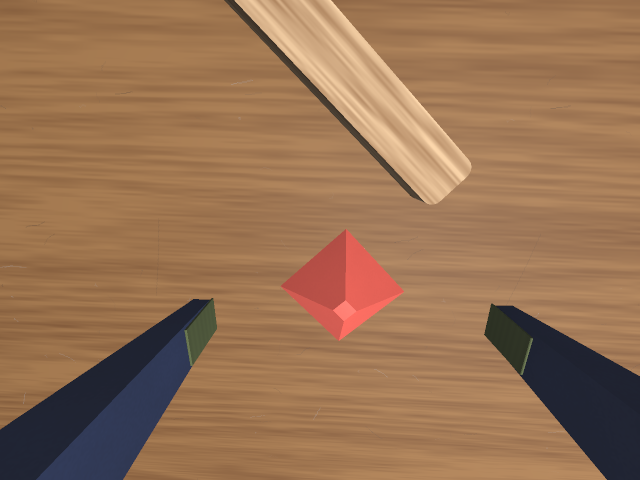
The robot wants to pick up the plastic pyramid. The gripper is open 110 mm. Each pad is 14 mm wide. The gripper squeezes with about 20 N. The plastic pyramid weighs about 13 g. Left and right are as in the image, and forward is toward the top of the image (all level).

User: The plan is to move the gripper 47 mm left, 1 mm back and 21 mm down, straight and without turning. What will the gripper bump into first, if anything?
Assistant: The plastic pyramid
